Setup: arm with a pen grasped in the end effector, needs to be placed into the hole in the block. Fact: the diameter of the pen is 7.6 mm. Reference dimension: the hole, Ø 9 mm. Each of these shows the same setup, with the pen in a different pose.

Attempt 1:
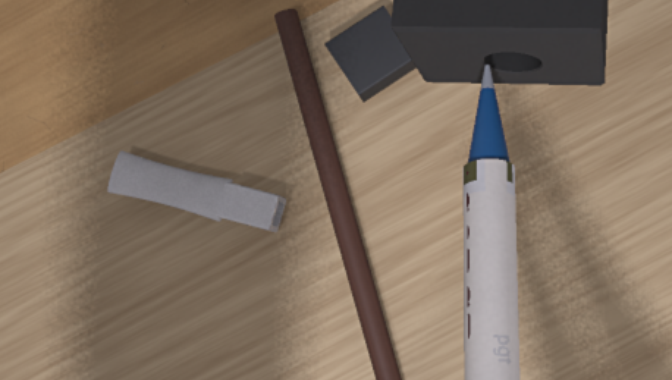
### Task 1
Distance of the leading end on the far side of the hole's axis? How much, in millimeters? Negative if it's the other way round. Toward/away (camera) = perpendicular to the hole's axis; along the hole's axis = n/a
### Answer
-3
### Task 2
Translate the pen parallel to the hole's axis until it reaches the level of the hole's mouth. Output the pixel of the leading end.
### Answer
x=488, y=55

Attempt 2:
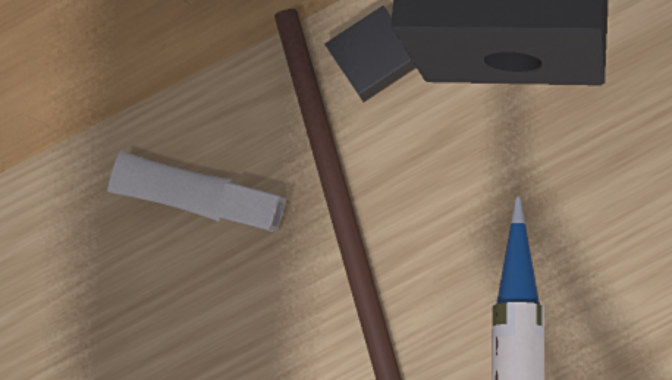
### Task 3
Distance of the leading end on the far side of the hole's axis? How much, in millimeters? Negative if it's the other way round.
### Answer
+1
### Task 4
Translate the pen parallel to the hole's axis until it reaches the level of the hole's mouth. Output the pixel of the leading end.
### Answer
x=526, y=66

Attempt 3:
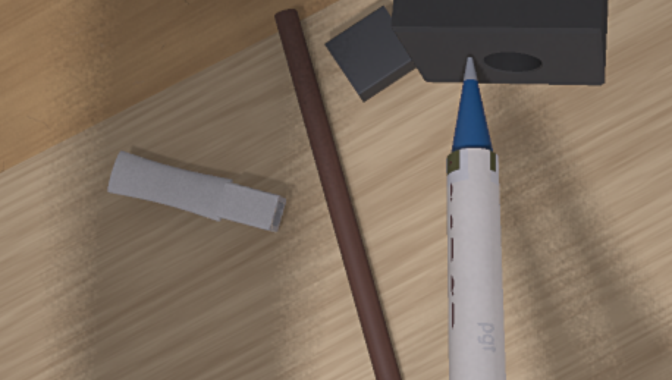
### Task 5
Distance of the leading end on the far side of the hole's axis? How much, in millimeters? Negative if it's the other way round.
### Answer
-3
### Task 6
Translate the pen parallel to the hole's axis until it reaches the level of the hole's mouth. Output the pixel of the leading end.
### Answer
x=470, y=52

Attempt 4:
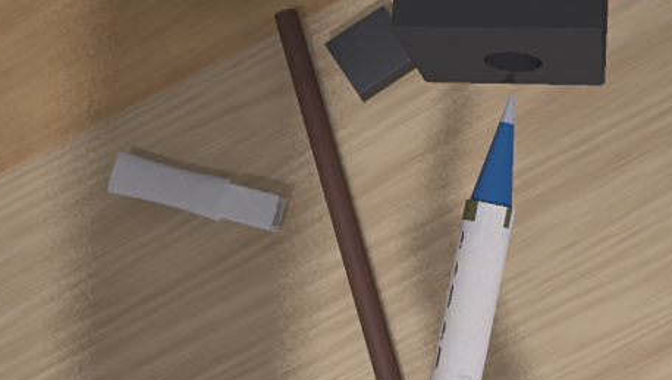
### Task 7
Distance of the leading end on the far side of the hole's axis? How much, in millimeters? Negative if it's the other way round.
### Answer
-3
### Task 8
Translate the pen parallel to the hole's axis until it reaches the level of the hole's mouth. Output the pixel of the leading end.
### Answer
x=515, y=56

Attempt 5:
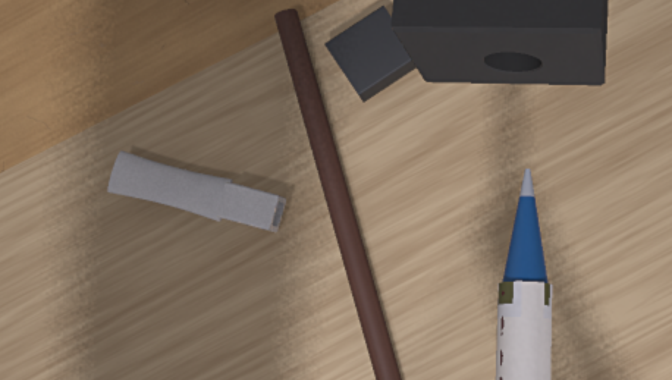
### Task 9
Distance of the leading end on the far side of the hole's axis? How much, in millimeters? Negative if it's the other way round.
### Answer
-7
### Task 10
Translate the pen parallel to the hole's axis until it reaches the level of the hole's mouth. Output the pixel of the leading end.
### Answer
x=535, y=49
